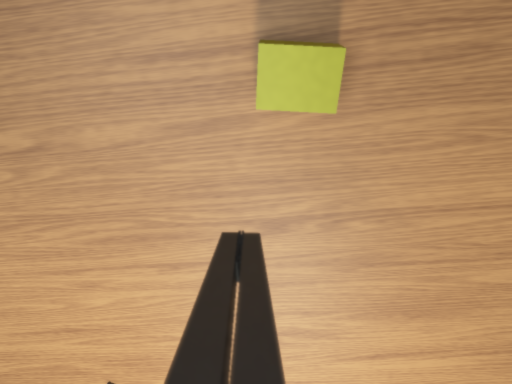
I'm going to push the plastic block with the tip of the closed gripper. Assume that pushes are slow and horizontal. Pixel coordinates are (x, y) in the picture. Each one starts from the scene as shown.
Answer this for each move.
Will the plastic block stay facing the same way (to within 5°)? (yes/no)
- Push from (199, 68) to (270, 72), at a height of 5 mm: yes
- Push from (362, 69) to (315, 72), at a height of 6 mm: yes
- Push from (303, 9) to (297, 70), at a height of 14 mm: yes
